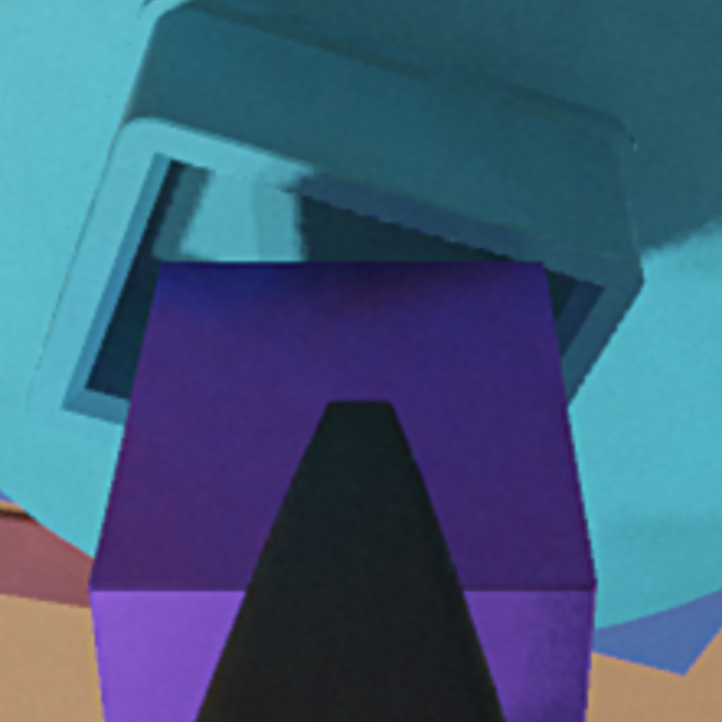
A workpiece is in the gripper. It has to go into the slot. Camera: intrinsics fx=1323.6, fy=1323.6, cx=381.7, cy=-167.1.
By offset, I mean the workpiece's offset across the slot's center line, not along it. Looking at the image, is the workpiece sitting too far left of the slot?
No
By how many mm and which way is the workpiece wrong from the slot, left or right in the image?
3.7 mm right
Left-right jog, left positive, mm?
3.7 mm
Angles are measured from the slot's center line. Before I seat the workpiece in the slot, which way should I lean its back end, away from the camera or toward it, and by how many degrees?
Away from the camera, by 5 degrees.
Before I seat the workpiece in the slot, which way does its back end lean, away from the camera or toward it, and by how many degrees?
Toward the camera, by 5 degrees.
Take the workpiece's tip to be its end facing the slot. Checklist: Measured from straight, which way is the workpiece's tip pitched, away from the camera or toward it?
The tip is pitched 5° away from the camera.
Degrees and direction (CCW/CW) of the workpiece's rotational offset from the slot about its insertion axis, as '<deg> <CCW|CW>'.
20 CCW
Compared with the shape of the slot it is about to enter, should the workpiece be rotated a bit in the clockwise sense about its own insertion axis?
Yes
